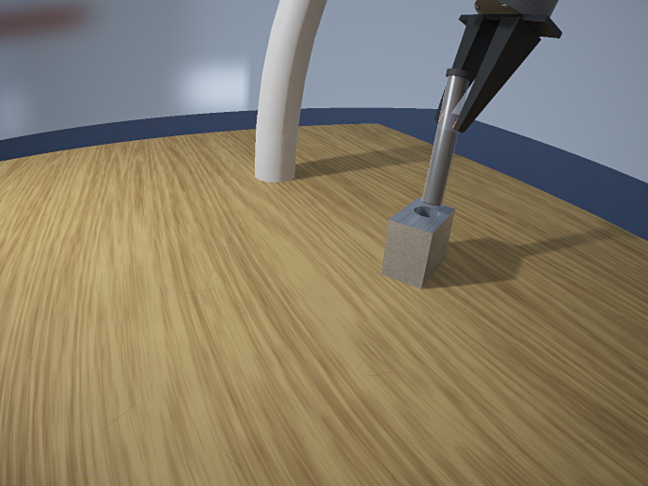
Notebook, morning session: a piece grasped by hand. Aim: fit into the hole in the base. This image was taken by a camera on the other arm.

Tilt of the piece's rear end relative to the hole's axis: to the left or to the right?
right
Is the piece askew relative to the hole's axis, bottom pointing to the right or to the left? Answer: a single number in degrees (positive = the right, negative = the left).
-3
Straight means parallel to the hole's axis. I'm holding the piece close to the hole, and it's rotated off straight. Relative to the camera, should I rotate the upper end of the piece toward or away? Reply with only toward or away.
toward
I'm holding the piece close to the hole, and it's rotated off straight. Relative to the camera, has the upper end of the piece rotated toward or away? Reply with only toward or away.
away
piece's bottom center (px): (431, 203)
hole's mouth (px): (426, 211)
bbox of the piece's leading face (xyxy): [422, 201, 441, 206]
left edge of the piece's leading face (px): (422, 201)
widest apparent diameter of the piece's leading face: 19 px
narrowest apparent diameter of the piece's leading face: 3 px
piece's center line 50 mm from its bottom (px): (445, 139)
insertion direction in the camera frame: [-0.10, 0.91, 0.39]
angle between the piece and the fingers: 18°
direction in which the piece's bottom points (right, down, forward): [-0.20, 0.96, 0.19]
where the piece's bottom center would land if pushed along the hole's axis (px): (430, 211)
